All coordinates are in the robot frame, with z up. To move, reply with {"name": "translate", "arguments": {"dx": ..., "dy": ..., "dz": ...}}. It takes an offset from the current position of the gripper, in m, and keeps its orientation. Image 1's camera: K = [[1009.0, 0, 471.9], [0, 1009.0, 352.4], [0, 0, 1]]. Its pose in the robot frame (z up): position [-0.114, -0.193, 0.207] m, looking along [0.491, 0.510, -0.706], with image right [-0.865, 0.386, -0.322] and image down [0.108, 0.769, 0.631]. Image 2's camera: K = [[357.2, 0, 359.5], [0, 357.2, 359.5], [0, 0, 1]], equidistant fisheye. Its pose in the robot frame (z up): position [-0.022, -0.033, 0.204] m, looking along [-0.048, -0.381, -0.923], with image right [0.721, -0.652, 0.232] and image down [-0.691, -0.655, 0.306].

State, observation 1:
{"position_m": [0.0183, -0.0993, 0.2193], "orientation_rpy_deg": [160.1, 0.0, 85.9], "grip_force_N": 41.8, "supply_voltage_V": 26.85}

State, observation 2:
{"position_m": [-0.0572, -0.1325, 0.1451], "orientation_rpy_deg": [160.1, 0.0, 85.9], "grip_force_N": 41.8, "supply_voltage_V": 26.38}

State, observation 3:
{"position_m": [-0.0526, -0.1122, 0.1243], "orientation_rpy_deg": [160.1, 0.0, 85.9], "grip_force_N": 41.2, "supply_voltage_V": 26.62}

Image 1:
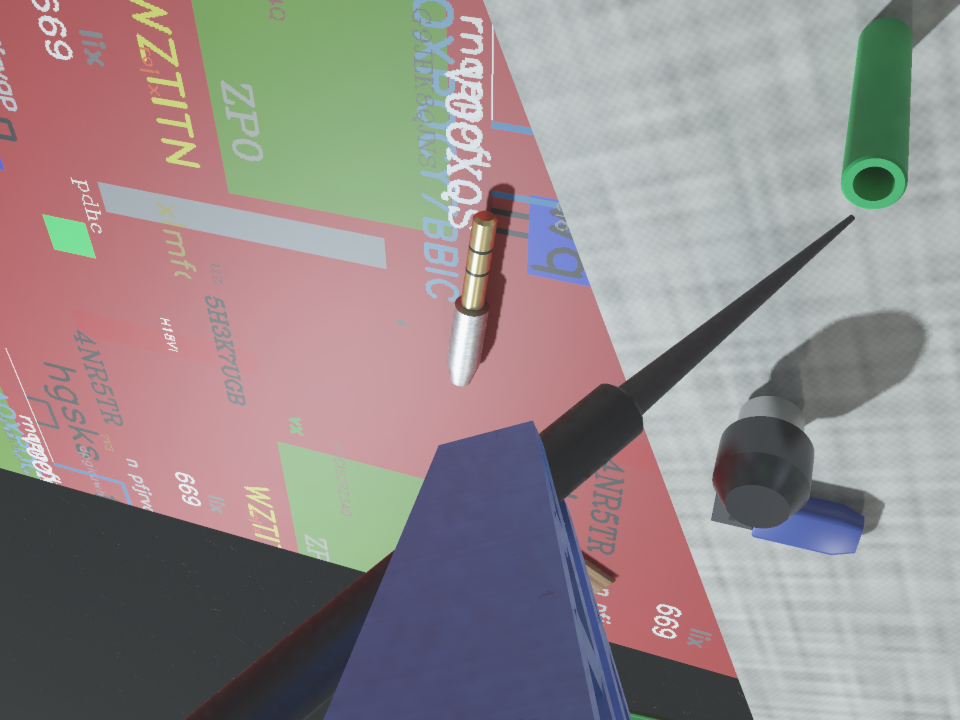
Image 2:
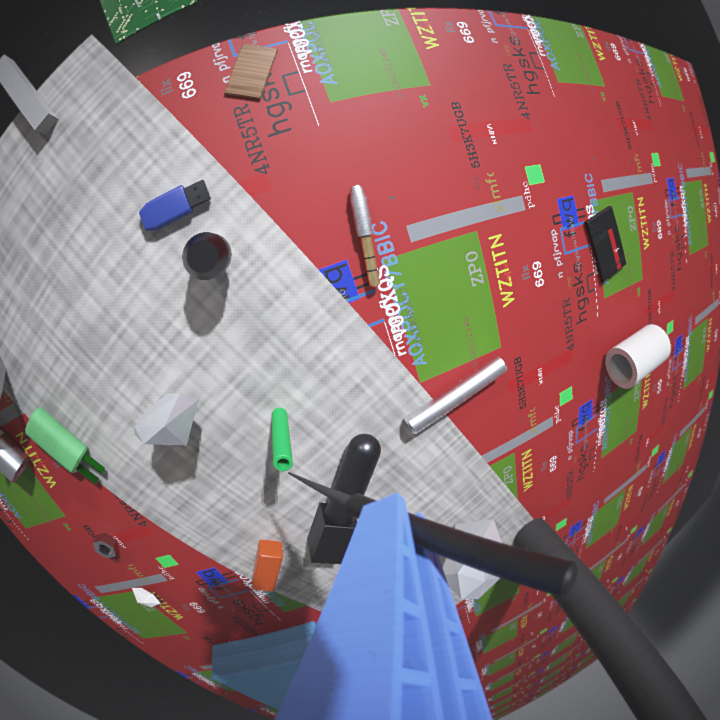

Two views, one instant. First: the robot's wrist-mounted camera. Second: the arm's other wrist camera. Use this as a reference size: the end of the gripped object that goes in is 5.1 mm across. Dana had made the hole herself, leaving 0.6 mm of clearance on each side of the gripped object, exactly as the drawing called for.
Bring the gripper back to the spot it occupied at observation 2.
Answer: {"name": "translate", "arguments": {"dx": -0.0046, "dy": -0.0203, "dz": 0.0208}}
